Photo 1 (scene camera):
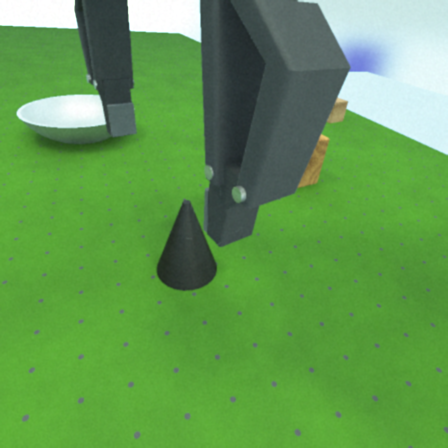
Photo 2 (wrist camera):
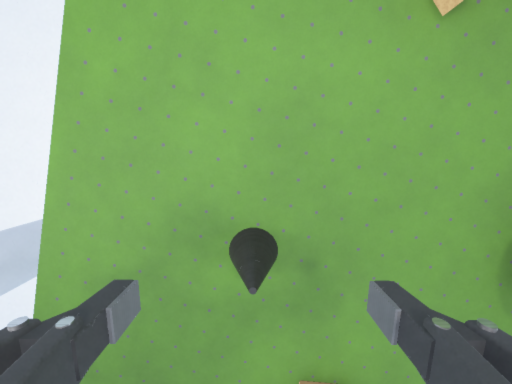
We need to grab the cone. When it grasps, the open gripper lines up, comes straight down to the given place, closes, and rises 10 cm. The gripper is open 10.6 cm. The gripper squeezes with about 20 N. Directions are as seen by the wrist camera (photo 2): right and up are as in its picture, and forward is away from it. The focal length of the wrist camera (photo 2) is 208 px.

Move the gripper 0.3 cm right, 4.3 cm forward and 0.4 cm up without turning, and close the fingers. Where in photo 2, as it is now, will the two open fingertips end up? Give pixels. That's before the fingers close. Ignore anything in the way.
(179, 256) and (337, 257)

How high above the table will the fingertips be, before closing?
3.3 cm

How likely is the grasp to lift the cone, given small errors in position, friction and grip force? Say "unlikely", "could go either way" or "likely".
could go either way

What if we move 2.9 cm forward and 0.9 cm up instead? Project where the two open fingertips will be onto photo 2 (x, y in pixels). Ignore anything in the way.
(167, 256) and (341, 257)

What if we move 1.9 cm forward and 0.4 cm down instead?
(159, 285) and (349, 286)

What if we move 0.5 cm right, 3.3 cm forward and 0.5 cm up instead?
(177, 260) and (347, 261)

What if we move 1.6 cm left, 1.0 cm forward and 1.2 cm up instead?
(119, 262) and (325, 263)

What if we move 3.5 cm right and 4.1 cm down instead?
(214, 382) and (441, 383)

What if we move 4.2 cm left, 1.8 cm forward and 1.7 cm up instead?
(82, 248) and (274, 249)

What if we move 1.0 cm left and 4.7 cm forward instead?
(163, 261) and (317, 262)

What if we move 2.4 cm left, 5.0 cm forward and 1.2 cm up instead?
(145, 242) and (295, 243)
